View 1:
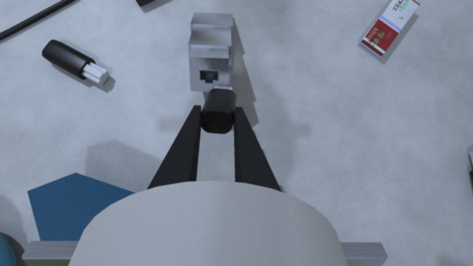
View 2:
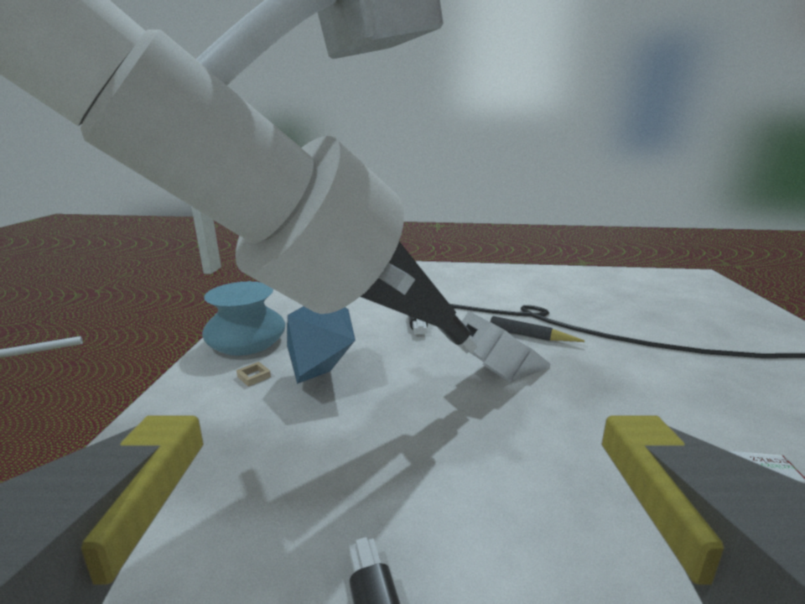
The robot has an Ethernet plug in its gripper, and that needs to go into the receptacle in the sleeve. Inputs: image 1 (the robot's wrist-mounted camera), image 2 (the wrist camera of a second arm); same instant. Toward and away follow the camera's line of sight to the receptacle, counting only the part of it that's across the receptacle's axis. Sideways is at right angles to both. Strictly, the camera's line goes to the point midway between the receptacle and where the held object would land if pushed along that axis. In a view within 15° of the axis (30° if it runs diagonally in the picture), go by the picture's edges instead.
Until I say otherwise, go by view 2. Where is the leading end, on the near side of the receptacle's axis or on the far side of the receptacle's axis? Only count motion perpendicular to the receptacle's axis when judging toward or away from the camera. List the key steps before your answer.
View 2: leading end at (470, 347), receptacle at (470, 330)
View 1: leading end at (223, 91), receptacle at (209, 75)
Let g be the gap along the axis, d the offset away from view 2's camera, and s the offset downward in view 2
s ≈ 10.2 mm
In view 2 it looks -7.0 mm out along the axis: 0.67 g + 0.74 d - 0.02 s = -7.0
In view 1 it looks 10.8 mm across the axis (right is positive): -1.0 d + 0.05 s = 10.8
Solving: g = 1.2 mm, d = -10.3 mm
Final answer: near side
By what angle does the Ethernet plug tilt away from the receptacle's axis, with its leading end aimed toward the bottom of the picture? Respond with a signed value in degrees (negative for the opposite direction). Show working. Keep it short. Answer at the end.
Leading end at (470, 347)
20 mm back along its center line: (455, 331)
If it were straight, that would be at (454, 336)
The difference has a component of 4.7 px toward the top of the picture
At about 1.43 px/mm, that's 4.7 / 1.43 = 3.3 mm
Its tail end leans asin(3.3 / 20) = 9° that way, so its leading end points toward the bottom of the picture
Final answer: +9
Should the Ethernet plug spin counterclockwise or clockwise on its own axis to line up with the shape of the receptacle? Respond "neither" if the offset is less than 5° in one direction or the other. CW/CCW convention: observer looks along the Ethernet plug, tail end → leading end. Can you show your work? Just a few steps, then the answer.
Across its leading end, its midline runs from (466, 351) to (474, 342)
Matched to the receptacle, that would run from (466, 351) to (473, 342)
So it's rolled about 1° clockwise
Final answer: neither
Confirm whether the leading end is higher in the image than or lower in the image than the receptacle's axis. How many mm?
lower, 10.2 mm
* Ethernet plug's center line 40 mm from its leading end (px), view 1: (218, 115)
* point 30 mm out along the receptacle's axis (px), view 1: (206, 99)
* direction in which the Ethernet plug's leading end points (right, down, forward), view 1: [0.03, -0.46, 0.89]
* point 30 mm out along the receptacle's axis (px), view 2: (446, 312)
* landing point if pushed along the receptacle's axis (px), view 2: (470, 347)
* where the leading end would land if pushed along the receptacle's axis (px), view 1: (223, 90)
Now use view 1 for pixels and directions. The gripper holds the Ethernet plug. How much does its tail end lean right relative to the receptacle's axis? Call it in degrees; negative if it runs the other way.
-5
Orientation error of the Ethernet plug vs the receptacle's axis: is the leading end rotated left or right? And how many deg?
right, 5°
